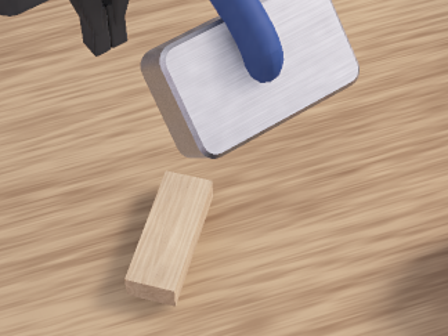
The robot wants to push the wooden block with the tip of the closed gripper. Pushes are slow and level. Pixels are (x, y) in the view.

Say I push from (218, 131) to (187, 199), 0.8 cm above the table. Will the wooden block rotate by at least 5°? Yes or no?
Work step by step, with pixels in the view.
In the view, it goes mostly down.
The center of mass is at (170, 236).
The push's line passes through the center of mass.
Pushing down, through the center of mass, slides it with almost no turn.
Answer: No
